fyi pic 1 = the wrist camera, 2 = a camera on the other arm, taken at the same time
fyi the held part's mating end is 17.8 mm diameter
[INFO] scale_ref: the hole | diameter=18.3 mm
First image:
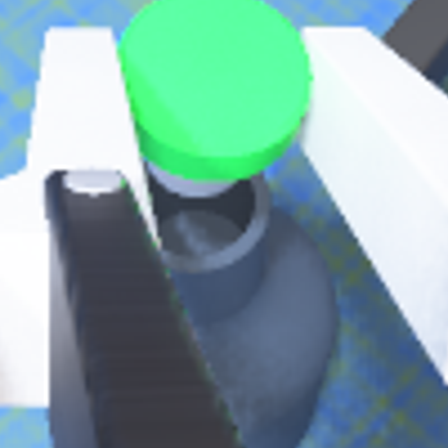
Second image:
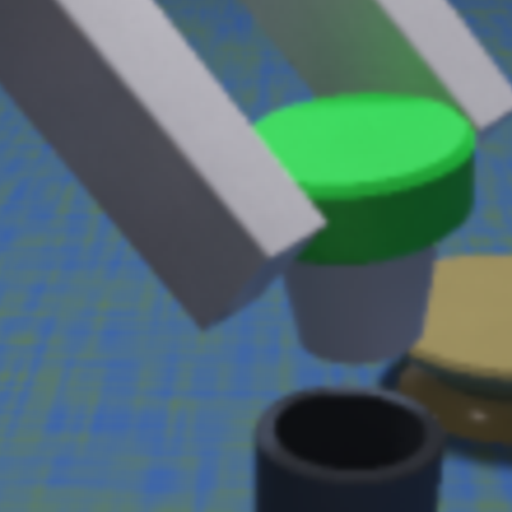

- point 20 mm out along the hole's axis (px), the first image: (192, 136)
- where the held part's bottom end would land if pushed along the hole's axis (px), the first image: (197, 195)
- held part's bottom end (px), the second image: (360, 330)
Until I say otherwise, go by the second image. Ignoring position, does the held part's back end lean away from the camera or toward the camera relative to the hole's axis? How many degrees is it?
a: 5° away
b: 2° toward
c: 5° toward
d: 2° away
c
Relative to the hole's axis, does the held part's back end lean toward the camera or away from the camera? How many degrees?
toward, 5°
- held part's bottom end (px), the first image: (195, 151)
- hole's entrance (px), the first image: (194, 201)
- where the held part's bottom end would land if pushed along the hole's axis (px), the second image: (354, 433)
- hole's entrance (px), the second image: (349, 429)
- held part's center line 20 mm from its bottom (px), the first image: (212, 78)
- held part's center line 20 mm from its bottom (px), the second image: (352, 164)
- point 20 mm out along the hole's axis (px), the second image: (358, 275)
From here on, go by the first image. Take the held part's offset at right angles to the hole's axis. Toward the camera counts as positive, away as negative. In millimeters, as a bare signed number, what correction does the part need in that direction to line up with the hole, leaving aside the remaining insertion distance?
1.1
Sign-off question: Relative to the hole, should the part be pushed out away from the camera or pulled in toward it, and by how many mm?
In toward the camera, 1.1 mm
